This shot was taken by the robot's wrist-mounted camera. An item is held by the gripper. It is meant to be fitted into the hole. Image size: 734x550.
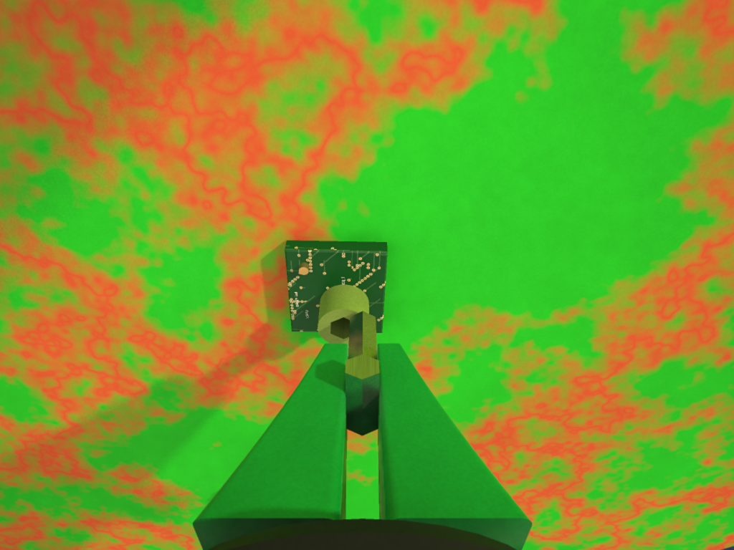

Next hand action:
Swing the item's rear end 9 degrees away from the camera, pivoting on its tip. Move the item 6 mm left and 5 mm away from the camera. Then guide it straight in.

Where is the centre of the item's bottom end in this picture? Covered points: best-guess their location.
[362, 322]

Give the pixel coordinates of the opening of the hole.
[343, 328]

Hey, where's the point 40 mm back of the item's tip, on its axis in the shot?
[362, 416]

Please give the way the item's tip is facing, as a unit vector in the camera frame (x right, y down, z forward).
[0.00, -0.48, 0.88]

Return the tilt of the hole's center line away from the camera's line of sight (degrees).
44 degrees

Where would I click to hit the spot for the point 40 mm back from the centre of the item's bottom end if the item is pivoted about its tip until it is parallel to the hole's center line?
[362, 434]

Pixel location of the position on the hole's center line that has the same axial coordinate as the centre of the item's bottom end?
[343, 332]
